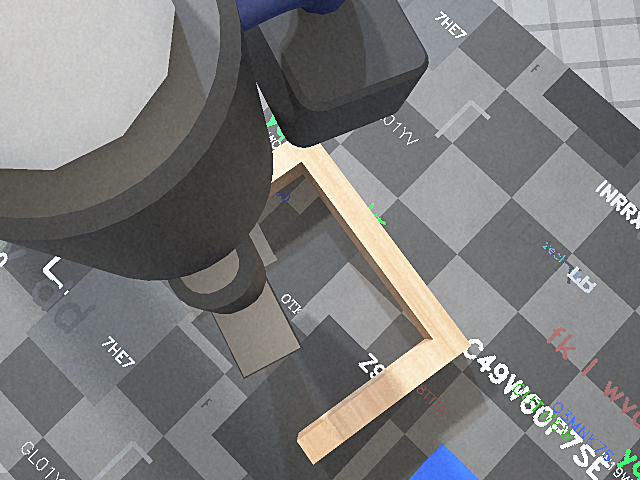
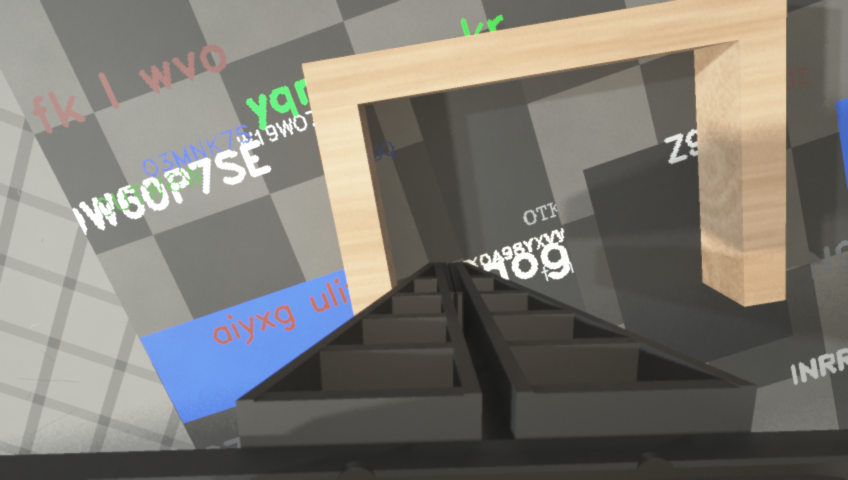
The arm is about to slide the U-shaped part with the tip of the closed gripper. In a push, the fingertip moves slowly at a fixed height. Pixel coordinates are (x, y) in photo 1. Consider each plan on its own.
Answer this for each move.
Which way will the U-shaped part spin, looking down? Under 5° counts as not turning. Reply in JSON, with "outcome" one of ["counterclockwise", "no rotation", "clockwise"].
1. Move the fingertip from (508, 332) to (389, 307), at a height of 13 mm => {"outcome": "clockwise"}
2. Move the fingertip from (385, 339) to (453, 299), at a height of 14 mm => {"outcome": "counterclockwise"}
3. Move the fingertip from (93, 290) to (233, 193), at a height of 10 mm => {"outcome": "clockwise"}
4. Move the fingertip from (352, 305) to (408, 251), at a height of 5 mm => {"outcome": "counterclockwise"}
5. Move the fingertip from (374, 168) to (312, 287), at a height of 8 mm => {"outcome": "counterclockwise"}
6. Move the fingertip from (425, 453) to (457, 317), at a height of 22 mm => {"outcome": "counterclockwise"}
